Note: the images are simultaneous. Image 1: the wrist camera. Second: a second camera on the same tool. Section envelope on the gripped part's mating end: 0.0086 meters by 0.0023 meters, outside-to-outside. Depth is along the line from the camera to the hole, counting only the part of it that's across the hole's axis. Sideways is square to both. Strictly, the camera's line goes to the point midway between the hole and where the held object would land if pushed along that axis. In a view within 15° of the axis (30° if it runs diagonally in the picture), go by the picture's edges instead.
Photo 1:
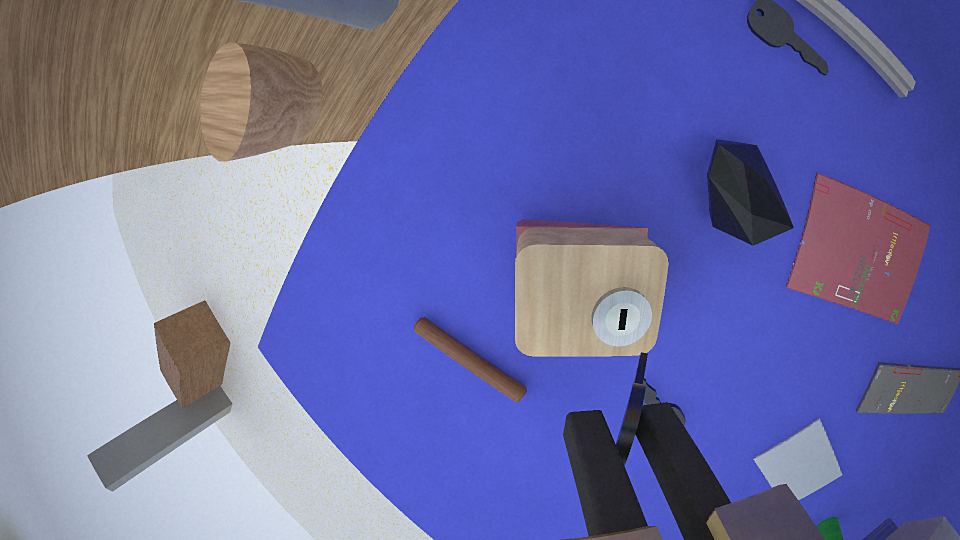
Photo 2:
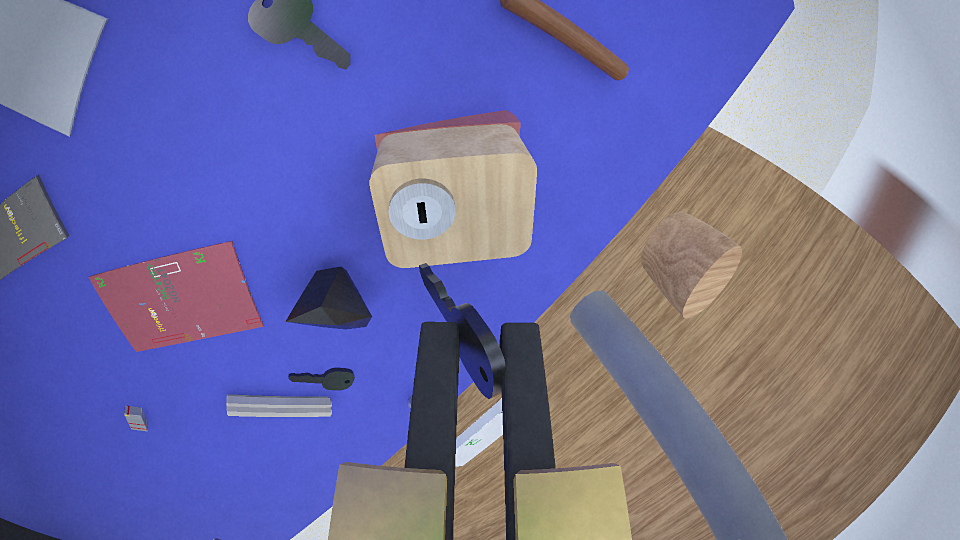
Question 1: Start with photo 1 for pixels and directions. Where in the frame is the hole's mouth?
(622, 319)
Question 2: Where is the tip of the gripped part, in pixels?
(642, 359)
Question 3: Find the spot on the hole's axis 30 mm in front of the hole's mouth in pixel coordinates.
(642, 360)
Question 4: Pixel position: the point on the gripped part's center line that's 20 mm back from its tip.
(635, 395)
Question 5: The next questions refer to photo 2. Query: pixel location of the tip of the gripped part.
(422, 267)
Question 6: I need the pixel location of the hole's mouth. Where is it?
(422, 212)
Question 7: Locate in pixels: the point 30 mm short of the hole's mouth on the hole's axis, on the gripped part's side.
(422, 267)
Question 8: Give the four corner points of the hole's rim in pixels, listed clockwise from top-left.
(416, 202), (424, 201), (427, 222), (419, 223)
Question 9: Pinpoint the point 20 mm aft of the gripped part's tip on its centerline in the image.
(450, 311)
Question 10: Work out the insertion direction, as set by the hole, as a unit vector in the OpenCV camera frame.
[-0.13, -0.67, 0.73]
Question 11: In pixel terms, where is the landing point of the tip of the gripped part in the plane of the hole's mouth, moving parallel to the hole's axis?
(422, 213)
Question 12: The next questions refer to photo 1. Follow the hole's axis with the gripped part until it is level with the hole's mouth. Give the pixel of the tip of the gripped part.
(622, 319)
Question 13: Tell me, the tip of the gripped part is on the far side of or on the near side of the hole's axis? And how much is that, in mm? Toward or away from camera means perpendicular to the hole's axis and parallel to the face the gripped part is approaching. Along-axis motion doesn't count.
Near side, 0.1 mm
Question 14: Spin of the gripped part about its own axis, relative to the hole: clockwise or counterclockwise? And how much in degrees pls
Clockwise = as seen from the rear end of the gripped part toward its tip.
Clockwise, 2 degrees
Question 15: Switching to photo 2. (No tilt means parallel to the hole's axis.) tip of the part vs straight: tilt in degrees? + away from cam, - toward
+3°
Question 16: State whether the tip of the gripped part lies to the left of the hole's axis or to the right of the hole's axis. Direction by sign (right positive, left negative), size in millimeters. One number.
0.0
